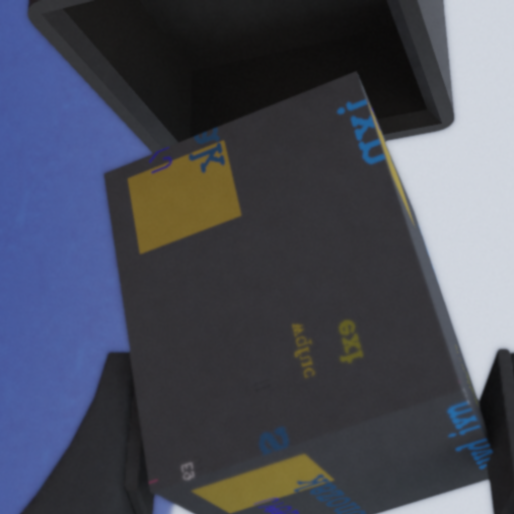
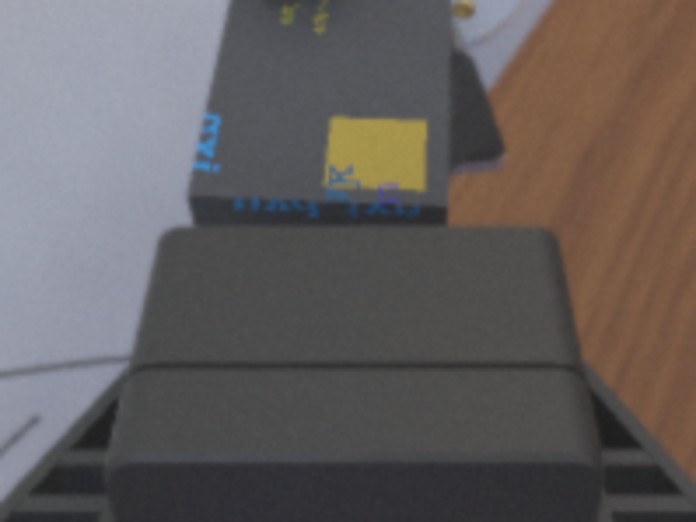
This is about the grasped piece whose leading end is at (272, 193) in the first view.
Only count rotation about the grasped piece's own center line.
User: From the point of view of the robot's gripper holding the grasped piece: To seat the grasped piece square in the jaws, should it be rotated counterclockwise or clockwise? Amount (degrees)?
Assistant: clockwise, 18.8°
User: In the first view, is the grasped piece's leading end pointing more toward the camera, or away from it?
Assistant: away
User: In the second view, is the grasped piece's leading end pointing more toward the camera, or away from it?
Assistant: toward
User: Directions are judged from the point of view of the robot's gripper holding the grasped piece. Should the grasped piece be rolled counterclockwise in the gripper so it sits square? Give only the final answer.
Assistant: no
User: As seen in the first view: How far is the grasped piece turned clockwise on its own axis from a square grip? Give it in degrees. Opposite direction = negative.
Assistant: -18.8
